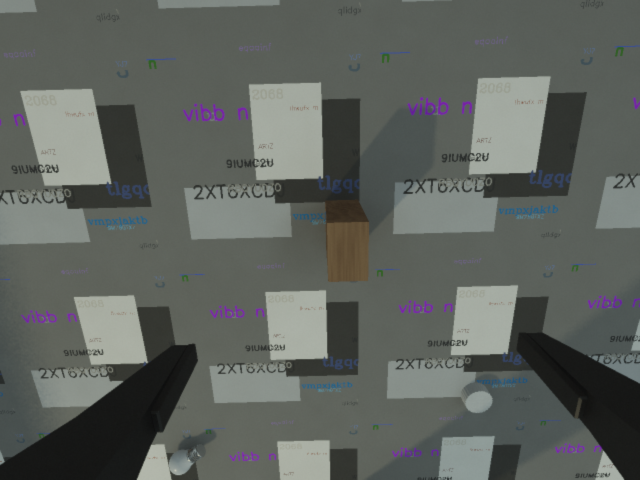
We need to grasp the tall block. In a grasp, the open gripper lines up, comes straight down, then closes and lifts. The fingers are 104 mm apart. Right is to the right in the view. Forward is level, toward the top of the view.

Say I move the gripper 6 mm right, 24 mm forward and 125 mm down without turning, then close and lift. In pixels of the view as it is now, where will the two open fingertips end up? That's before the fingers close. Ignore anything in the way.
(265, 200) and (431, 194)

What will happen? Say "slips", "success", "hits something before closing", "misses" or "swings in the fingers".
misses

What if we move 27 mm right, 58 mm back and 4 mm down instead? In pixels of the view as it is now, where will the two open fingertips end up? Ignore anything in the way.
(286, 474) and (556, 465)

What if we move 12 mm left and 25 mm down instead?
(185, 313) and (452, 303)
